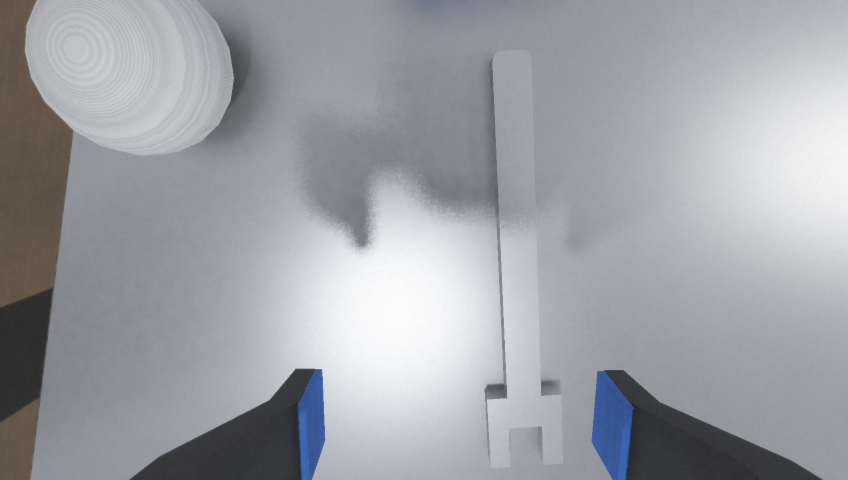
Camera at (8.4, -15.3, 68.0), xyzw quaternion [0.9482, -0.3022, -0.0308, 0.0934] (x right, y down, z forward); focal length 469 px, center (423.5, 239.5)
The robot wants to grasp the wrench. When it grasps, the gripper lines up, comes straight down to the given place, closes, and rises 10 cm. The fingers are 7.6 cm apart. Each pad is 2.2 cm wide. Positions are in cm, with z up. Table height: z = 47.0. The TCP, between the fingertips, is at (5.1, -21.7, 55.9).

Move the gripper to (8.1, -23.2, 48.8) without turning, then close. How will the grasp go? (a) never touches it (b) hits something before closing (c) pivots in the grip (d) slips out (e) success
a
